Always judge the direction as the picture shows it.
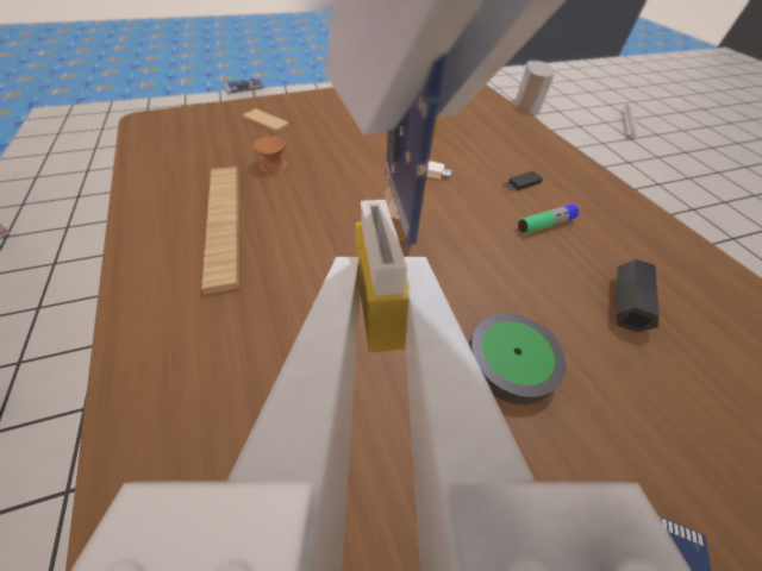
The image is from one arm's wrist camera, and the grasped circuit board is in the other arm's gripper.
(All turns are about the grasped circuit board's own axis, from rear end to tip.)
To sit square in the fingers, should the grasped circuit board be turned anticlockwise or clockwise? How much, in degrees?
Anticlockwise, 27°

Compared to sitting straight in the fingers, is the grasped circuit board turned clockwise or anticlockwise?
Clockwise
